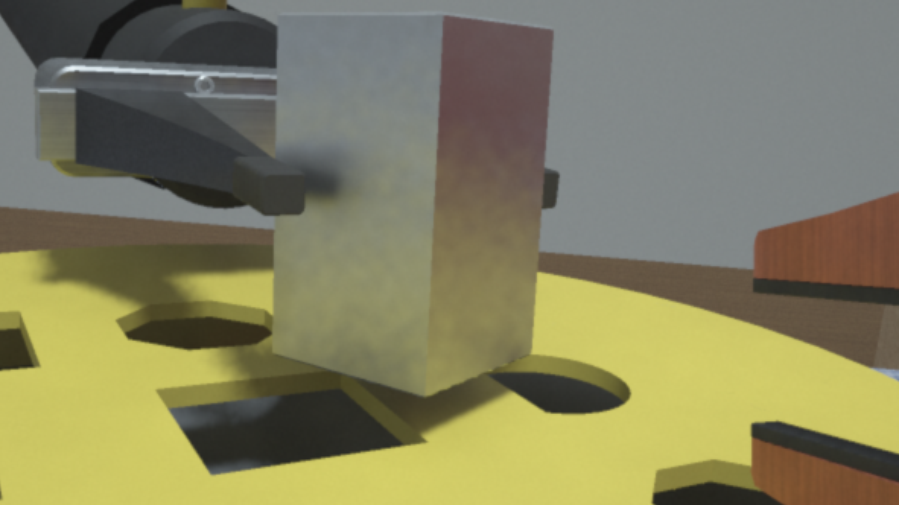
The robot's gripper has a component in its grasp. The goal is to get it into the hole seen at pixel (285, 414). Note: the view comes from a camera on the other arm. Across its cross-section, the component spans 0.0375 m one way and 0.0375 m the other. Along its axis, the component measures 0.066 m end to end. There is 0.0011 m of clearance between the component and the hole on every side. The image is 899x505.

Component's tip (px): [404, 355]
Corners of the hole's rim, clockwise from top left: [154, 389], [341, 369], [428, 442], [211, 475]
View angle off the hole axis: 67°
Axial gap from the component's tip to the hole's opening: 8 mm
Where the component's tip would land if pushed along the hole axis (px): [402, 391]
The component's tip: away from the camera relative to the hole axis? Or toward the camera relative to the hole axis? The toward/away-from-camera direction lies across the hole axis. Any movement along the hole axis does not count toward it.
Away
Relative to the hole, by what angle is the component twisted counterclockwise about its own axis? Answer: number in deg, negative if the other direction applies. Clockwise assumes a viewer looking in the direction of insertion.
26
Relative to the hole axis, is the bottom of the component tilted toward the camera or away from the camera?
Toward
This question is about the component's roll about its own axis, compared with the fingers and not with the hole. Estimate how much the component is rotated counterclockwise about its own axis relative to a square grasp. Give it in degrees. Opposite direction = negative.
26
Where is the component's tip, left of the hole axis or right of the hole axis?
Right
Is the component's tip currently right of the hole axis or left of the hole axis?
Right
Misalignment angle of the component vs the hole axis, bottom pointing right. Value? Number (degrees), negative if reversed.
1
